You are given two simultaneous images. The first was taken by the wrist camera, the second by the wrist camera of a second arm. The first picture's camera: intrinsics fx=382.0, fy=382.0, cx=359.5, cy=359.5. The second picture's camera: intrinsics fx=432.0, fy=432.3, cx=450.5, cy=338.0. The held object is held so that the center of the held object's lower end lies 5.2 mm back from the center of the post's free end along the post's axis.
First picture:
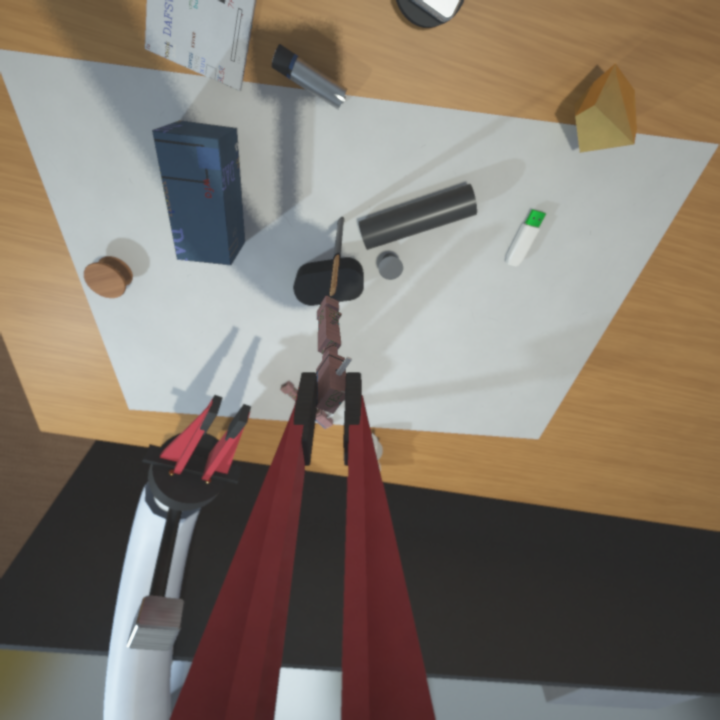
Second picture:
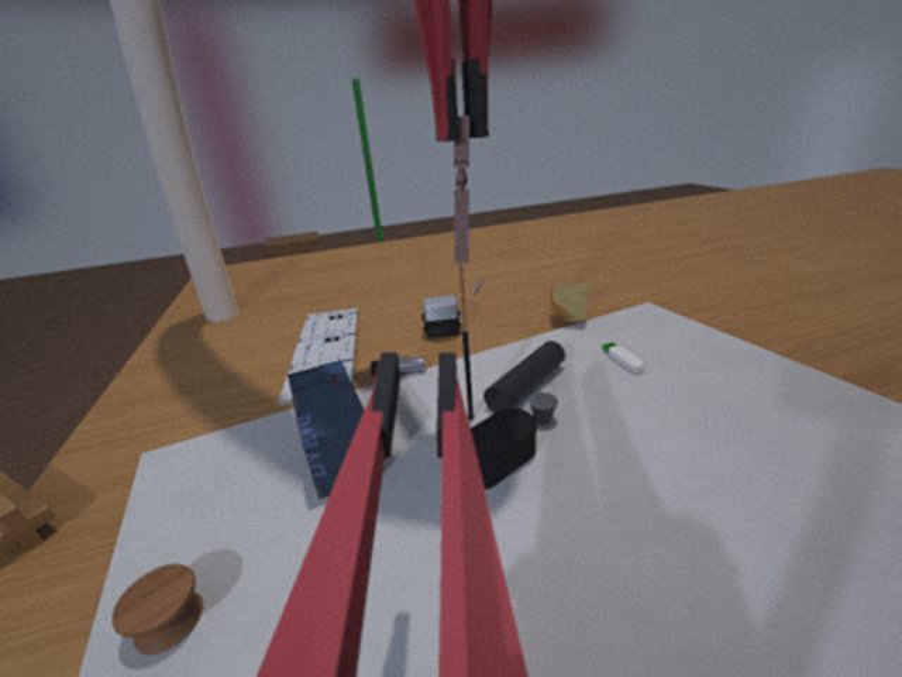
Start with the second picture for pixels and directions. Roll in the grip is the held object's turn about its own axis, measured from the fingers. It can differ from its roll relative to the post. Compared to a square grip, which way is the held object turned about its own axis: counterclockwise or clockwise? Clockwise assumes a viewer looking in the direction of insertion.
Clockwise

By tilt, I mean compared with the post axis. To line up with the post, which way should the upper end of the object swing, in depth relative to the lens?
Toward the lens

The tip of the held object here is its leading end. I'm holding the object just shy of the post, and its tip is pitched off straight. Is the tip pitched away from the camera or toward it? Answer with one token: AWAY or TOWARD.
TOWARD

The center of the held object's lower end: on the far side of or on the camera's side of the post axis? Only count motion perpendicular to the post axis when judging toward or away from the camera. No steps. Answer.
Camera's side

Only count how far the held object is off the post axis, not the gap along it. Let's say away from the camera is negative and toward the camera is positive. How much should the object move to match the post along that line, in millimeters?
-8 mm

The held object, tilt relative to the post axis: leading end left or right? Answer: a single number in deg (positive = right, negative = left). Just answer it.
-4

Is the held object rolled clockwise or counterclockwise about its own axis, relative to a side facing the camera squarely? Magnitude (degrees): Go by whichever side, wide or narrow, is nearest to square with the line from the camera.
Can't tell exactly from this view: probably between 22° clockwise and 12° counterclockwise. I'd look again from closer, or from another side.

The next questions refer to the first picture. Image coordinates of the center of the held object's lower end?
(327, 306)

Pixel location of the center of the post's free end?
(332, 292)

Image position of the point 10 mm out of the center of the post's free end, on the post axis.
(331, 300)

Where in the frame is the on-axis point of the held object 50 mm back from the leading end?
(329, 356)

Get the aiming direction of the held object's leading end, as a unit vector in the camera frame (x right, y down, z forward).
[-0.09, -0.61, 0.79]

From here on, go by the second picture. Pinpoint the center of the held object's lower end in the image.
(461, 261)

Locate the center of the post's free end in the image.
(460, 265)

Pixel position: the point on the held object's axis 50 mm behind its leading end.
(461, 177)

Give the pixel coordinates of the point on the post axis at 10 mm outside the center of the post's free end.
(459, 250)

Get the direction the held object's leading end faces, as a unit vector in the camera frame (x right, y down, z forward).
[0.01, 0.92, 0.40]

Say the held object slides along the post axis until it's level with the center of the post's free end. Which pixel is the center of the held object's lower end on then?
(462, 268)

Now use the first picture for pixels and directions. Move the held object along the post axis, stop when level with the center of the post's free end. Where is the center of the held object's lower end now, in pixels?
(328, 302)

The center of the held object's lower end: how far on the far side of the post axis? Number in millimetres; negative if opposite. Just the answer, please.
7
